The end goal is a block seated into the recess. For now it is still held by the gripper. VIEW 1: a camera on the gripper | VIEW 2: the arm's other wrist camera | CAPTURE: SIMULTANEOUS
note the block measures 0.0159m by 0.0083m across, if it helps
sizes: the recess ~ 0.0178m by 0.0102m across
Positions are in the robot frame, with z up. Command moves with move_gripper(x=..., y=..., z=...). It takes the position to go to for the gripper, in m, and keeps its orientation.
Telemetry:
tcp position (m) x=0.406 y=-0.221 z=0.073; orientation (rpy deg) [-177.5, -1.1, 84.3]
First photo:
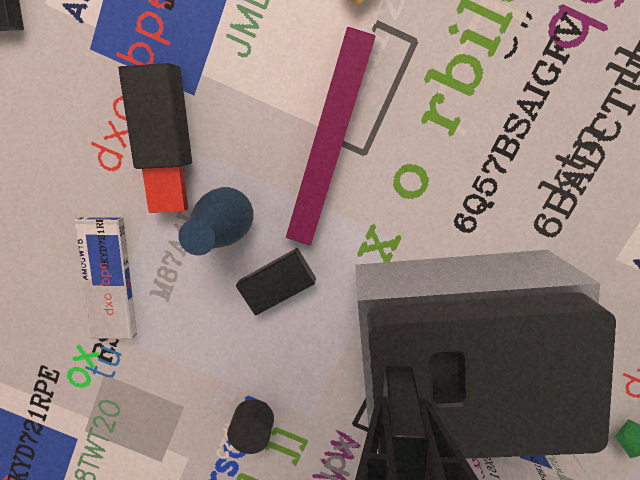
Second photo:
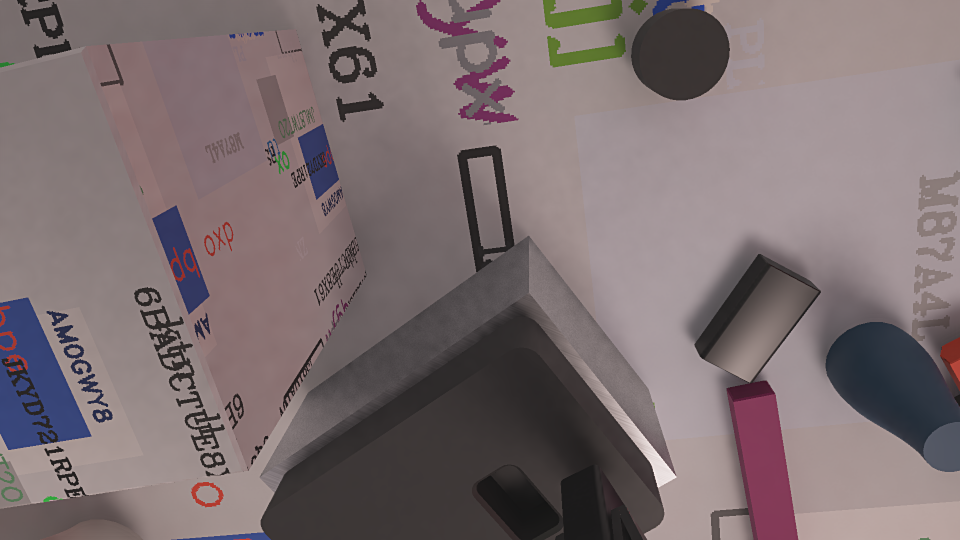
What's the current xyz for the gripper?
x=0.406 y=-0.221 z=0.073
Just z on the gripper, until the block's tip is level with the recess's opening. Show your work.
Now at x=0.406 y=-0.221 z=0.073
Move by x=0.000 y=0.000 z=-0.008
x: 0.406 + 0.000 = 0.406
y: -0.221 + 0.000 = -0.221
z: 0.073 - 0.008 = 0.065
=> move_gripper(x=0.406, y=-0.221, z=0.065)
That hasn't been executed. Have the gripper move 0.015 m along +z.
move_gripper(x=0.406, y=-0.221, z=0.088)
